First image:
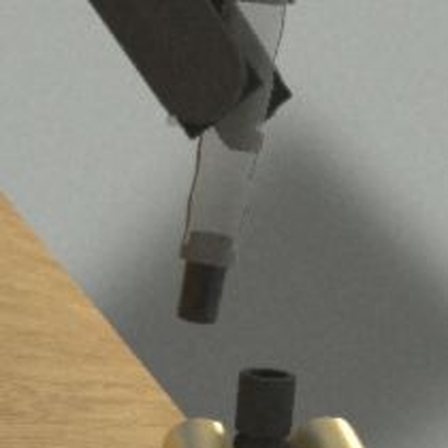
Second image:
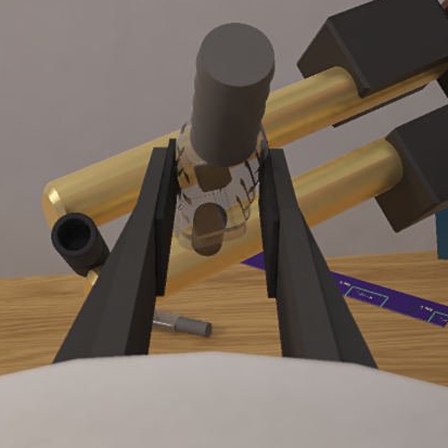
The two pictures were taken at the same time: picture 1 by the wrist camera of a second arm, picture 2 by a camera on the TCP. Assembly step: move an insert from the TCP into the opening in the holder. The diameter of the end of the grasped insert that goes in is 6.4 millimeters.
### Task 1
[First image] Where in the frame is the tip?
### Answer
(196, 318)
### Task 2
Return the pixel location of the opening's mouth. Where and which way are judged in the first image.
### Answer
(267, 373)
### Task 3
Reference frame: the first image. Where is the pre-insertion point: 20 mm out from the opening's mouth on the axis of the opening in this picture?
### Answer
(278, 264)
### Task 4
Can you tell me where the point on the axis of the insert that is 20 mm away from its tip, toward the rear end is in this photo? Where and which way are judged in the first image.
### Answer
(221, 188)
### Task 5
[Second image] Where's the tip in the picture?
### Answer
(206, 241)
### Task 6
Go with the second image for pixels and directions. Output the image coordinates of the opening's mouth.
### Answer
(74, 234)
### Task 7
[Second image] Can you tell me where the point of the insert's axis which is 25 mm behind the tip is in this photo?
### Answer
(214, 191)
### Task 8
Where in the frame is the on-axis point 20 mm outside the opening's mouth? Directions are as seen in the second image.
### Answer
(57, 210)
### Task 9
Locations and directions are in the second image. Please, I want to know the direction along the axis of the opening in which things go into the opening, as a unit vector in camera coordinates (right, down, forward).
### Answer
[0.00, 0.28, 0.96]
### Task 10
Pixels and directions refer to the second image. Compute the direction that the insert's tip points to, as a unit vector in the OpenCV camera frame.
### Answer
[-0.07, 0.40, 0.91]
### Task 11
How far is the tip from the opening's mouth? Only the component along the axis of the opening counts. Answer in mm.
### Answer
13.5 mm
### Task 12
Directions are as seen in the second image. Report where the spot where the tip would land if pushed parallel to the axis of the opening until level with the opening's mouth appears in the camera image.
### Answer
(207, 255)
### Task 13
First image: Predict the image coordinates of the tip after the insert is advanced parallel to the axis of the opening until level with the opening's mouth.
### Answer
(189, 403)
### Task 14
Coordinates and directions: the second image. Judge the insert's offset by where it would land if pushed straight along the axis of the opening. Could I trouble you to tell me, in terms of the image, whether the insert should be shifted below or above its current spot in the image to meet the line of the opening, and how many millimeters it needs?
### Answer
Above, 4.8 mm
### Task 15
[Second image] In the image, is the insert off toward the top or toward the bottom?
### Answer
Bottom
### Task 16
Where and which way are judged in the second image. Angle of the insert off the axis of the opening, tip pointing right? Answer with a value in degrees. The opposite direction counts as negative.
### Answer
-4
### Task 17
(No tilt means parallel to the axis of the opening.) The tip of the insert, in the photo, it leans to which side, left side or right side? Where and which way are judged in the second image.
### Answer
left
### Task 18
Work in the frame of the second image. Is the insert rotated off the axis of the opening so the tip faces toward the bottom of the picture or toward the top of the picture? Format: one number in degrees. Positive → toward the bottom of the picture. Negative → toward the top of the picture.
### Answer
7
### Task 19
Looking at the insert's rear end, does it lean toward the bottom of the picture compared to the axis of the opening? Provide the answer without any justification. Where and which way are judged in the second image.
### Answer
No
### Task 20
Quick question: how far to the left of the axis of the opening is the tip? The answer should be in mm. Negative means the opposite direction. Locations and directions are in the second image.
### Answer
-29.3
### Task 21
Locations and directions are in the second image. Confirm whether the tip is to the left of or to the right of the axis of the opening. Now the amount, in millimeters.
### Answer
29.3 mm right
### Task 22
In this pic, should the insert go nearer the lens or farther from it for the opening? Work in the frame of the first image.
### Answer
Farther
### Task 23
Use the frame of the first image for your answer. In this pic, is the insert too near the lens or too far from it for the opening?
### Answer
Too near
